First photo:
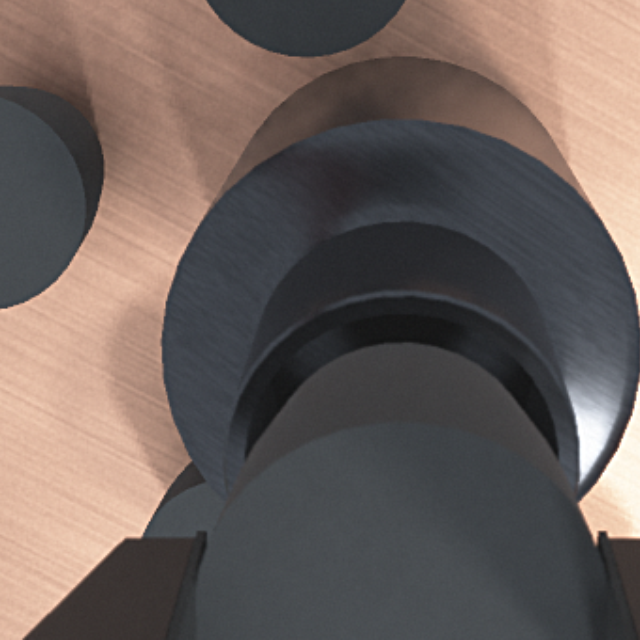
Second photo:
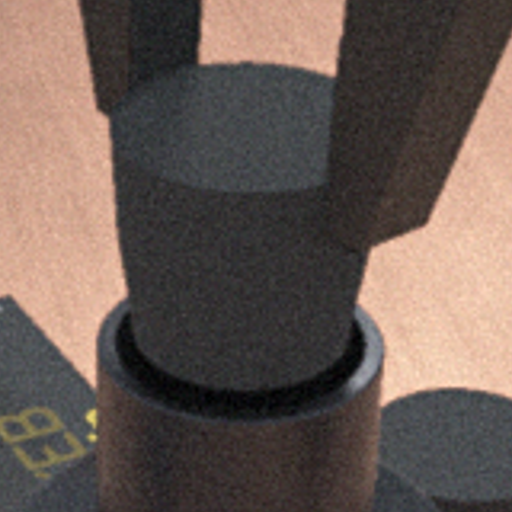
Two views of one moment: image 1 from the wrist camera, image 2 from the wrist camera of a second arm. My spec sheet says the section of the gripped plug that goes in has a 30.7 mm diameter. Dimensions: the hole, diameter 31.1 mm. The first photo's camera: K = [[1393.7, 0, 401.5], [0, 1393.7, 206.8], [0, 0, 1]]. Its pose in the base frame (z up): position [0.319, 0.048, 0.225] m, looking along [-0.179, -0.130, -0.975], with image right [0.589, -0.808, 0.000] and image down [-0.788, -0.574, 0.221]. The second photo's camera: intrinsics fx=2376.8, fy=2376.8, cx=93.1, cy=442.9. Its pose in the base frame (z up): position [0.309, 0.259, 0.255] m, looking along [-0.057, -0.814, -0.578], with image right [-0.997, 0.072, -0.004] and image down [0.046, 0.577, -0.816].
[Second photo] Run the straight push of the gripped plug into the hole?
Yes. It's lined up and straight, so guide it straight in.
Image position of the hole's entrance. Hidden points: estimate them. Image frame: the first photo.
(401, 464)
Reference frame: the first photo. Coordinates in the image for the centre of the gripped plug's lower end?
(401, 470)
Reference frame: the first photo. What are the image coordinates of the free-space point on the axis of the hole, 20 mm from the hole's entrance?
(401, 559)
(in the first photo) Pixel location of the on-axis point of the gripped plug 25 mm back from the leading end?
(402, 597)
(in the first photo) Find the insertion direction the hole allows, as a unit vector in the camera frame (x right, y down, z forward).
[0.00, -0.22, 0.98]
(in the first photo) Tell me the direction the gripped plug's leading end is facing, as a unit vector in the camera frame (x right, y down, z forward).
[0.00, -0.22, 0.97]
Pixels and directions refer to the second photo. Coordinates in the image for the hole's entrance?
(240, 340)
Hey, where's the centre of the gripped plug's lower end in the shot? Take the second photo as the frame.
(240, 330)
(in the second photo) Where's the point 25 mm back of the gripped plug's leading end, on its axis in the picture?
(247, 149)
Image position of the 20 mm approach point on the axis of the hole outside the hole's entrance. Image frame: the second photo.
(245, 197)
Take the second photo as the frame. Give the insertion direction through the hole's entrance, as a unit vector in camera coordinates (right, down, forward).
[0.00, 0.82, 0.58]
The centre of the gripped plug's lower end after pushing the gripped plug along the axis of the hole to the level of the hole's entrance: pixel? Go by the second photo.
(240, 340)
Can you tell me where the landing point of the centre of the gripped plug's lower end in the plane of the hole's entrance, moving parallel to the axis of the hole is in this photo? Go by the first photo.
(401, 464)
